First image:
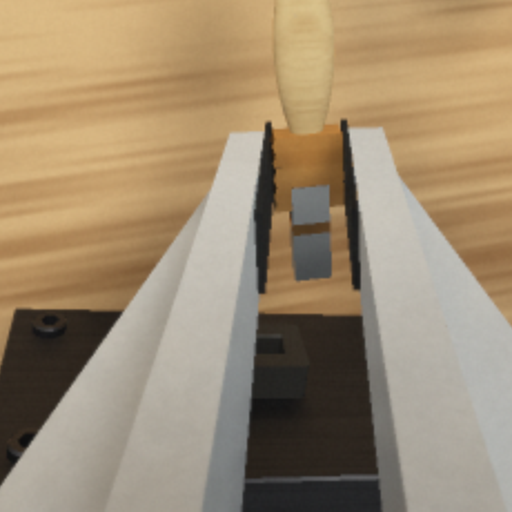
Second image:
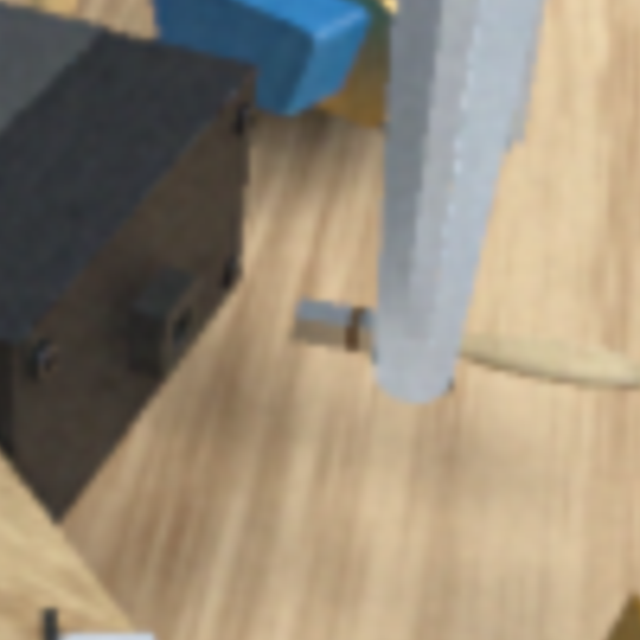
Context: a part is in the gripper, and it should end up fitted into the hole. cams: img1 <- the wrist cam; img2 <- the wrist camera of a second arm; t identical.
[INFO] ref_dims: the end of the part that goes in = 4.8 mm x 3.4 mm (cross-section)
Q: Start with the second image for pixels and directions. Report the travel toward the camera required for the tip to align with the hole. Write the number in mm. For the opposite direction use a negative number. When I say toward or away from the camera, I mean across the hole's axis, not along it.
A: -7.0
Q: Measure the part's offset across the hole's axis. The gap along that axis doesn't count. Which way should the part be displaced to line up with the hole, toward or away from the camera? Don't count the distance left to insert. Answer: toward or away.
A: away
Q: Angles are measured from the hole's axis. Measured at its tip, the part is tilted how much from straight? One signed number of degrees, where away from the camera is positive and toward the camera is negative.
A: -8°
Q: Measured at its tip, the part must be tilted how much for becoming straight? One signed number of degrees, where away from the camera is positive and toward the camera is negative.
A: +8°
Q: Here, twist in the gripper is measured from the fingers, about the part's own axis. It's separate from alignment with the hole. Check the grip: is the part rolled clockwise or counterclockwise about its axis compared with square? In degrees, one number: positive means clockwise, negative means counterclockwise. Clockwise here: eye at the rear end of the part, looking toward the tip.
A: -8
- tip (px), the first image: (311, 272)
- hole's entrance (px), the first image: (264, 344)
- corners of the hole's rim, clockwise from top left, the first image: (244, 335), (281, 335), (285, 353), (247, 352)
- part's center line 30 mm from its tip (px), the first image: (304, 51)
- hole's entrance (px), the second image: (181, 327)
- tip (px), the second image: (295, 319)
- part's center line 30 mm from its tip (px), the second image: (549, 360)
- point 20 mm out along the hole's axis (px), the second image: (332, 371)
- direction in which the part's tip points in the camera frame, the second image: [-0.96, -0.15, 0.23]
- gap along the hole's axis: 15.5 mm
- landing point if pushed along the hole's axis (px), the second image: (176, 285)
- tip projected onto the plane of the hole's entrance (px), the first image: (294, 380)
